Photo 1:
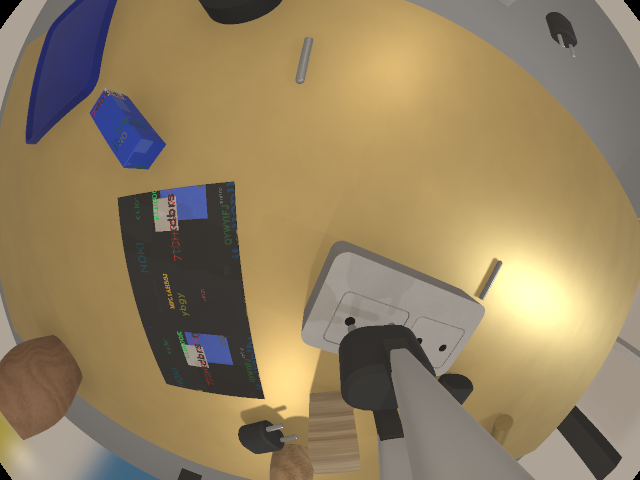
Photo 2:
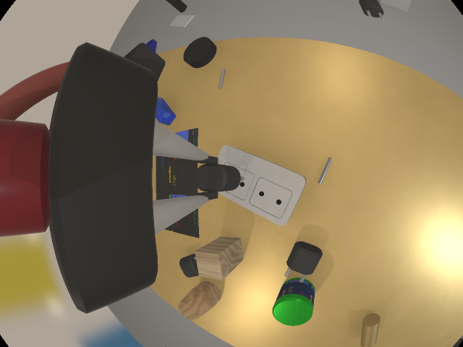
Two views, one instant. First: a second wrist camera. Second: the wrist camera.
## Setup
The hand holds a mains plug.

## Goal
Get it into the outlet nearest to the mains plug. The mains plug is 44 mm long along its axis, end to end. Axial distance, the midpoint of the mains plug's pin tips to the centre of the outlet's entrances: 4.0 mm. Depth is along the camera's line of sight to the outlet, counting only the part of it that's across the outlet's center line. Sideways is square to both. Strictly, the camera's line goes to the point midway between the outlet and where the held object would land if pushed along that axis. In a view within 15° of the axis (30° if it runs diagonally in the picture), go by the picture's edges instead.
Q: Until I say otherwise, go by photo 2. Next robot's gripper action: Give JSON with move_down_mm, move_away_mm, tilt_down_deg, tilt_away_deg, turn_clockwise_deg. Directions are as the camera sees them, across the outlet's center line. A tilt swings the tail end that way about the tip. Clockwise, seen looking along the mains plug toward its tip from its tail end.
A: {"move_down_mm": 2.3, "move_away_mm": 1.4, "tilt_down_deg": 1, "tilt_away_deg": -2, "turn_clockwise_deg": 23}
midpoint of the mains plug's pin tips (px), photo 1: [371, 327]
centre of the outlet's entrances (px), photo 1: [367, 327]
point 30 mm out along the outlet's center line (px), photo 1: [380, 365]
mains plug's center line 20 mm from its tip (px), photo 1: [379, 351]
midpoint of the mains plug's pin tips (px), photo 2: [234, 178]
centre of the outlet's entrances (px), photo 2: [234, 180]
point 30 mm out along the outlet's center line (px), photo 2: [220, 181]
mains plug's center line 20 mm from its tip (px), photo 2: [223, 178]
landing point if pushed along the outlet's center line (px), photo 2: [235, 178]
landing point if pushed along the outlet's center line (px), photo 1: [370, 322]
